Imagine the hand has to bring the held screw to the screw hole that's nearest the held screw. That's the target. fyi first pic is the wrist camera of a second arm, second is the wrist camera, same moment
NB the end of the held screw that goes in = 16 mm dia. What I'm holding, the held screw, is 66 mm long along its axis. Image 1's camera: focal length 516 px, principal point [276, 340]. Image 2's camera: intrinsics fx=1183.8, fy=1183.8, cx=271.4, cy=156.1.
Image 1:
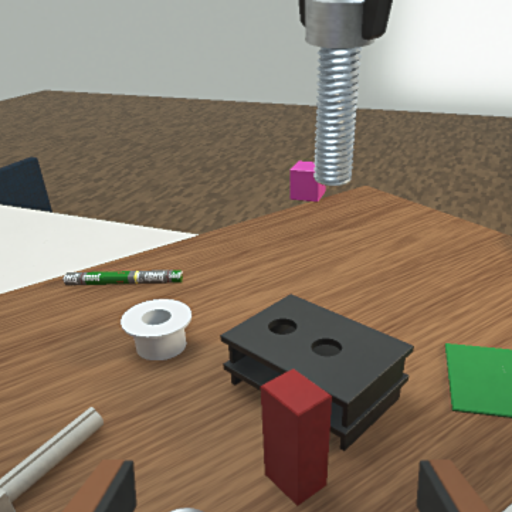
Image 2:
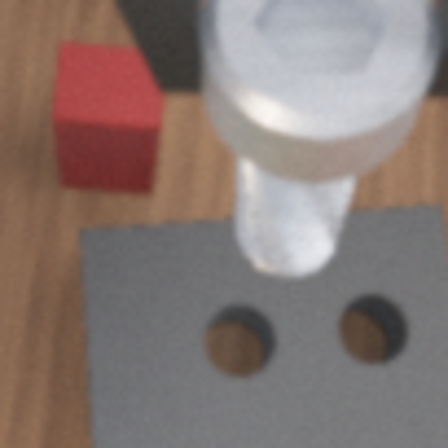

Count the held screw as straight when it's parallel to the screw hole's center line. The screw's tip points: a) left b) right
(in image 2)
b
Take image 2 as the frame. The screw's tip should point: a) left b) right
a
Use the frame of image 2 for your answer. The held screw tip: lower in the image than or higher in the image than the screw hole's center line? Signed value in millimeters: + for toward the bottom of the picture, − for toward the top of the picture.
-4
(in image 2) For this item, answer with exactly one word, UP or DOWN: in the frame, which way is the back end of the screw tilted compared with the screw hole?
UP
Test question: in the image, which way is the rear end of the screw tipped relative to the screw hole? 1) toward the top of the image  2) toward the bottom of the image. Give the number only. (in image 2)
1
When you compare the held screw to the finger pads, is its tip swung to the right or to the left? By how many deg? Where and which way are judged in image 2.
0°
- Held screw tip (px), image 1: [332, 178]
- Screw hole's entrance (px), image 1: [326, 347]
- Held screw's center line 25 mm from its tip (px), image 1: [335, 117]
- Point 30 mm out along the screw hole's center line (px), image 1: [328, 298]
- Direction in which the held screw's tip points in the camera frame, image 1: [0.02, 0.75, 0.67]
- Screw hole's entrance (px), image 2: [240, 340]
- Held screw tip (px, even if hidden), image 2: [286, 227]
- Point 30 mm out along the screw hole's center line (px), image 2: [255, 318]
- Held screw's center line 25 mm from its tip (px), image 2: [296, 168]
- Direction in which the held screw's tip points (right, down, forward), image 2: [-0.04, 0.37, 0.93]
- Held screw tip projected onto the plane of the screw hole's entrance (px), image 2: [229, 323]
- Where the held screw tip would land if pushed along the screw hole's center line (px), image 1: [325, 352]
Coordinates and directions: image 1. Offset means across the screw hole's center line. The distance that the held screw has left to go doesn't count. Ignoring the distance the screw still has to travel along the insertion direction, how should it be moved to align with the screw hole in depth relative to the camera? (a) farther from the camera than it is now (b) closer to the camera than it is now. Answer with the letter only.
a
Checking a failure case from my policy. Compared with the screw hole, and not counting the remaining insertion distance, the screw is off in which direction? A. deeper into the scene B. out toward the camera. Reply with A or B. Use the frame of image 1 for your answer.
B
